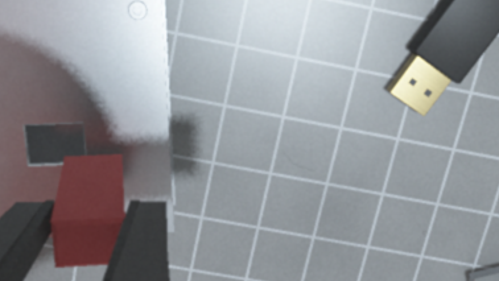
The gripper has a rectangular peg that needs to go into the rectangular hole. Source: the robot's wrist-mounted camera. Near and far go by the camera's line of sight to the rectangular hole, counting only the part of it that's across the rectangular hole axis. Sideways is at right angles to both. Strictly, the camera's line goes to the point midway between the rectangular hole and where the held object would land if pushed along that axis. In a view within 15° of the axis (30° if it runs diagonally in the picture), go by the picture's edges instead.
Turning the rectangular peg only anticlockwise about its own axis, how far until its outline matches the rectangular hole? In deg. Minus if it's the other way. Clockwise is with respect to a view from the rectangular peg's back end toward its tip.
1.6
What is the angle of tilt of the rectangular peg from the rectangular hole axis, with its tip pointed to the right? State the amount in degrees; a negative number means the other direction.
-5.1
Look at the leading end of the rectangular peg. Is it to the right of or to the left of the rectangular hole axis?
Right
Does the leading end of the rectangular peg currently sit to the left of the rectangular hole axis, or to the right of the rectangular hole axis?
Right
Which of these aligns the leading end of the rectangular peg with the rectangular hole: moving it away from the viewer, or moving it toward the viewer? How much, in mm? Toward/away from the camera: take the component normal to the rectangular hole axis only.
0.3 mm toward
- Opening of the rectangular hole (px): (55, 144)
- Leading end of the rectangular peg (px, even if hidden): (94, 173)
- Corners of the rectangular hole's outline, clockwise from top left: (24, 125), (82, 123), (85, 162), (28, 164)
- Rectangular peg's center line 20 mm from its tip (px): (92, 199)
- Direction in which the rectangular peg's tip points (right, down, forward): [-0.14, -0.32, 0.94]
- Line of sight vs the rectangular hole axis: 17.0 deg
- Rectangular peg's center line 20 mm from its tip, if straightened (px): (83, 198)
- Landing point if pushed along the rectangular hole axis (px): (96, 167)
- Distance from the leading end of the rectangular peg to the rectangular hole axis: 11.5 mm
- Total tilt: 5.5 deg
